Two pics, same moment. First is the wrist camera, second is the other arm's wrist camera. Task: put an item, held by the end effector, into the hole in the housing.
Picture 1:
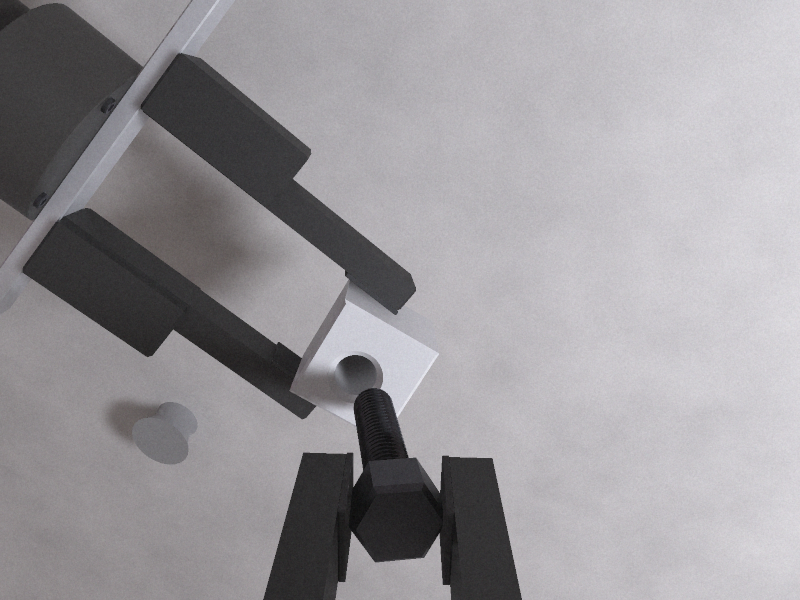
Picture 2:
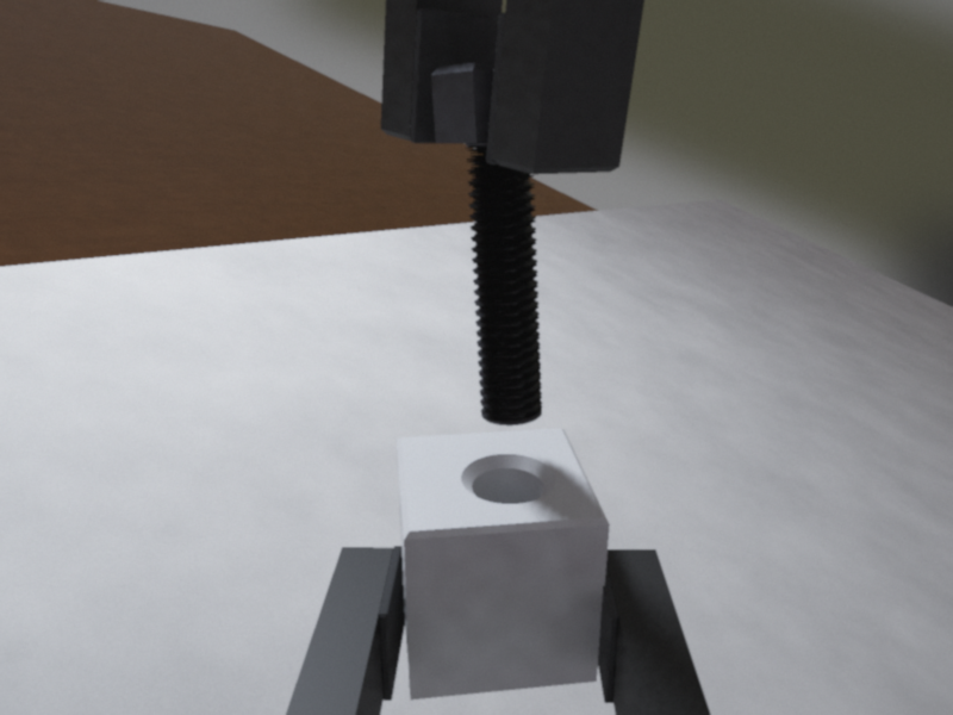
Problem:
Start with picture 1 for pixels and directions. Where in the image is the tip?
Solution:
[372, 405]

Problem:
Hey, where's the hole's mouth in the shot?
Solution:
[355, 377]

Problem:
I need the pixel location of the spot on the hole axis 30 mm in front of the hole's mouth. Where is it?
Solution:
[349, 417]

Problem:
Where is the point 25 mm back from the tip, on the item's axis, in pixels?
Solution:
[381, 444]

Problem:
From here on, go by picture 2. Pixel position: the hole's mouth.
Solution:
[508, 477]

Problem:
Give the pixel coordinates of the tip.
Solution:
[511, 414]

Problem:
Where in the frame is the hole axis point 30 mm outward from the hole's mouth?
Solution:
[511, 325]

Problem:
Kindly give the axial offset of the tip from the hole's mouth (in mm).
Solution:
8.9 mm

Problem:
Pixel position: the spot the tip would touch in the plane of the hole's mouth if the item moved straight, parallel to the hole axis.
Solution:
[510, 455]

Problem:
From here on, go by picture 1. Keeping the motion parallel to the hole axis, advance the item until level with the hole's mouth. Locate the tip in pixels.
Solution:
[373, 393]

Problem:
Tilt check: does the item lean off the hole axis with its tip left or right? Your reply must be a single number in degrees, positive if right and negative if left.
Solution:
-7

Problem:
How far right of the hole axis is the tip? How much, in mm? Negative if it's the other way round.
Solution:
6.2

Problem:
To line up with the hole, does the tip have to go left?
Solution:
yes

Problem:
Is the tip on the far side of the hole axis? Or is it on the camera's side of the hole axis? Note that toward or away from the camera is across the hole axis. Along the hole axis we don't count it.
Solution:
far side
